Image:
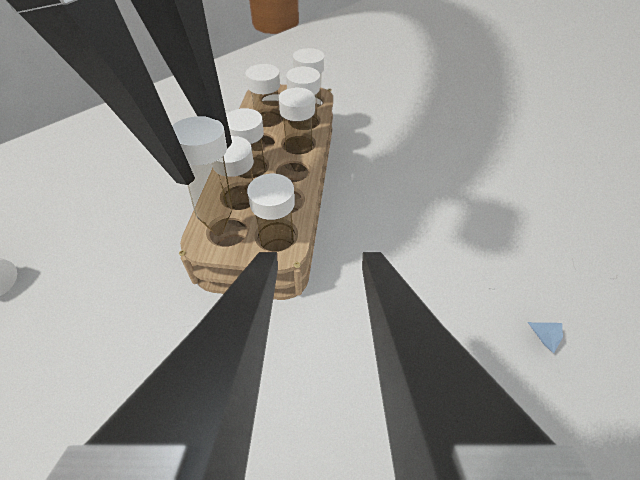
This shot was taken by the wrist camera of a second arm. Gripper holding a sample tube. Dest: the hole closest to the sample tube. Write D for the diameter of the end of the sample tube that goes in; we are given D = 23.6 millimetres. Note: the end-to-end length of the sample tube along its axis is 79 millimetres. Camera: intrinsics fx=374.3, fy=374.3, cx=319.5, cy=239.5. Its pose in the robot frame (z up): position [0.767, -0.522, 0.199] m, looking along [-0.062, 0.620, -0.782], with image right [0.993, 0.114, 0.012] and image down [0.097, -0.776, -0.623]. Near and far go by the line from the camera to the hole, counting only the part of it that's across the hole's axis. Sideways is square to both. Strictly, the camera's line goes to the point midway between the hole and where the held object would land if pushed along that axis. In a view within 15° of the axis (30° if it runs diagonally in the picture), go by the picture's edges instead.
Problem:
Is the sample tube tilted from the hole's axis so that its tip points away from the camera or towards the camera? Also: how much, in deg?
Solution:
towards, 3°

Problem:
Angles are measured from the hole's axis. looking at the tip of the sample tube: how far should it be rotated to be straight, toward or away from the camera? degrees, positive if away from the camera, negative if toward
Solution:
+3°

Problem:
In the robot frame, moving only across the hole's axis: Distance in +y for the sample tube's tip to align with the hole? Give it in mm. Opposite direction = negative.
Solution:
8

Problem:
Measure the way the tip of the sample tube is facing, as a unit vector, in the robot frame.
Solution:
[-0.03, -0.07, -1.00]

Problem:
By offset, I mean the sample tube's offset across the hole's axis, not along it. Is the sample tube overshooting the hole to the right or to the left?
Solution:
left

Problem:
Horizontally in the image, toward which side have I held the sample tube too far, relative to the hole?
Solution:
The left.

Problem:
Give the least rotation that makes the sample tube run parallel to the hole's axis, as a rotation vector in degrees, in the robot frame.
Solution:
[4, -2, 0]

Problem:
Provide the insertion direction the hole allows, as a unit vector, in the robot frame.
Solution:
[0.00, 0.00, -1.00]

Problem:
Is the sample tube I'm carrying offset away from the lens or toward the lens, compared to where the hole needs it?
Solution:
It's offset toward the lens.

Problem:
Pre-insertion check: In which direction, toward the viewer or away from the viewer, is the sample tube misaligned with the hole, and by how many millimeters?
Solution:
Toward the viewer, 6 mm

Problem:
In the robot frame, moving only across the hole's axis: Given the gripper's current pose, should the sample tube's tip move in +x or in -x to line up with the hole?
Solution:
+x

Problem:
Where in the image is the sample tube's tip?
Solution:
(218, 232)

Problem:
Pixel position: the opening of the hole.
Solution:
(228, 229)

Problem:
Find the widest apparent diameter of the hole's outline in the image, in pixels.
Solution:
39 px

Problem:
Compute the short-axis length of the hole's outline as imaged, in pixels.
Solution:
28 px

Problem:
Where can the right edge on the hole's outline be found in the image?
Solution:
(246, 224)

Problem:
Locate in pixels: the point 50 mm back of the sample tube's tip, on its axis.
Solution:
(206, 173)

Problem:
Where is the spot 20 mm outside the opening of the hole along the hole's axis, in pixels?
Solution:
(222, 210)

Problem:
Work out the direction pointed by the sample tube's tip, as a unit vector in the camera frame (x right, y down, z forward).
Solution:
[-0.05, 0.67, 0.74]

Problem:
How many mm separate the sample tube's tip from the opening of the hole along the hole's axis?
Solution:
6 mm

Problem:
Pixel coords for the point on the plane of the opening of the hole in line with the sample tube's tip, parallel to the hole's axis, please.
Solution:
(220, 238)

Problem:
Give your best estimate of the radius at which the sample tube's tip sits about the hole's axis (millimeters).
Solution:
9 mm
